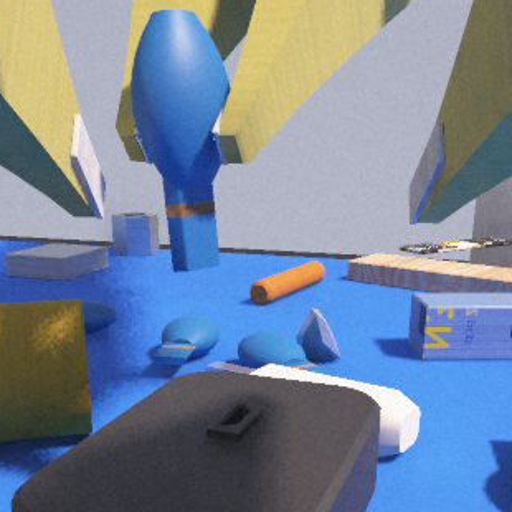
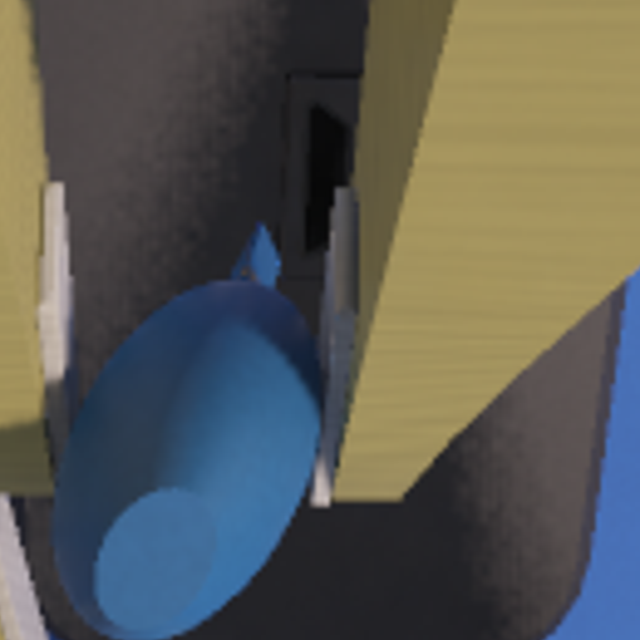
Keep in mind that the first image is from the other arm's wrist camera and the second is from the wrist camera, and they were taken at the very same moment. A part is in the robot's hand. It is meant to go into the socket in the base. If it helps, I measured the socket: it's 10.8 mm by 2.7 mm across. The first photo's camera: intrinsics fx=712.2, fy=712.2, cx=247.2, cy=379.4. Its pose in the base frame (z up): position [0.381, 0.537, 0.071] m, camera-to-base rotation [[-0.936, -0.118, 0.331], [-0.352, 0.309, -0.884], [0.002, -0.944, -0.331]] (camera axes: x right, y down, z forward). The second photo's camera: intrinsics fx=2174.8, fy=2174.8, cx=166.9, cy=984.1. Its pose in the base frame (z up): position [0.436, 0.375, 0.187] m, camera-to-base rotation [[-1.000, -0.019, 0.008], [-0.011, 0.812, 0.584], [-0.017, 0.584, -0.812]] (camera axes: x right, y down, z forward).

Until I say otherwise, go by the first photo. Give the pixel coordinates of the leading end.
(200, 268)
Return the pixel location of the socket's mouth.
(236, 415)
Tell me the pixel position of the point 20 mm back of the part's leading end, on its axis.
(188, 151)
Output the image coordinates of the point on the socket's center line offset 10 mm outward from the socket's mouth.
(236, 364)
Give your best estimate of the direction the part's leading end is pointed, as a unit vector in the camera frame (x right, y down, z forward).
[0.09, 0.96, 0.27]
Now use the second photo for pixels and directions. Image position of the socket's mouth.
(326, 182)
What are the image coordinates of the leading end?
(236, 302)
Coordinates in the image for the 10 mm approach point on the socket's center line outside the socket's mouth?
(332, 222)
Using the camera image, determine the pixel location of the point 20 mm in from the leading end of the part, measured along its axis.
(203, 409)
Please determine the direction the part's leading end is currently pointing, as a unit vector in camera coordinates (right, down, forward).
[0.12, -0.56, 0.82]
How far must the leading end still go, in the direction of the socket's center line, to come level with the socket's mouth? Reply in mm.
27.4 mm
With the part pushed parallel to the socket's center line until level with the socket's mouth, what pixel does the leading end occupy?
(233, 181)
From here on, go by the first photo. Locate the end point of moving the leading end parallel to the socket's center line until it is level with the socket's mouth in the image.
(203, 410)
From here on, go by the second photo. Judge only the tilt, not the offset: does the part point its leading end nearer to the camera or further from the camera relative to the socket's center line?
Further
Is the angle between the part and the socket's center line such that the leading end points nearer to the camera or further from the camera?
Further
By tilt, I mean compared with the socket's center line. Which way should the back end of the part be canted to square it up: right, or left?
It should be canted right.
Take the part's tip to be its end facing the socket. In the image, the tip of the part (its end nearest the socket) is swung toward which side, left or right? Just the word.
right
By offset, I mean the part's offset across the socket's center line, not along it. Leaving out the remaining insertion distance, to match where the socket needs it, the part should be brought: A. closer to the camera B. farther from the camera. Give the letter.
B
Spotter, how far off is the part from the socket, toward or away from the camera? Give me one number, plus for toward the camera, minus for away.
+0.9 mm
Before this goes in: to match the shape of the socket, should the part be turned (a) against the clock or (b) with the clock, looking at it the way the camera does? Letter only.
a
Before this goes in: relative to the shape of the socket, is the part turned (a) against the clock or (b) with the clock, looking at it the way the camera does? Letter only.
b
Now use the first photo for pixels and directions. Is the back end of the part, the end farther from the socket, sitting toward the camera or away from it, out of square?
Away from it
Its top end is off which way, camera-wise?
Away from the camera.
